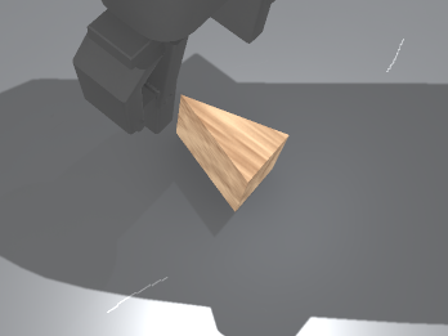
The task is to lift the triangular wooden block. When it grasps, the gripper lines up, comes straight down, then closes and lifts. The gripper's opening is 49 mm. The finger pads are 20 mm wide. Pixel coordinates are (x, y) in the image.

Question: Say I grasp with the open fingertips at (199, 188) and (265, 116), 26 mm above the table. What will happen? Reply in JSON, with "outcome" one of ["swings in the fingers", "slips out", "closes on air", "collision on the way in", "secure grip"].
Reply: {"outcome": "secure grip"}
